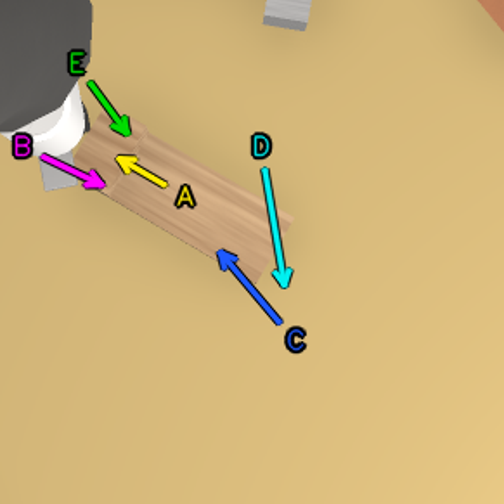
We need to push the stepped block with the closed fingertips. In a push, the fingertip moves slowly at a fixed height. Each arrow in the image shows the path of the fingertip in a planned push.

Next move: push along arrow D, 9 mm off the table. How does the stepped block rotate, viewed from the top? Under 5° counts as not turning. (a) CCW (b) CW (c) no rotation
b
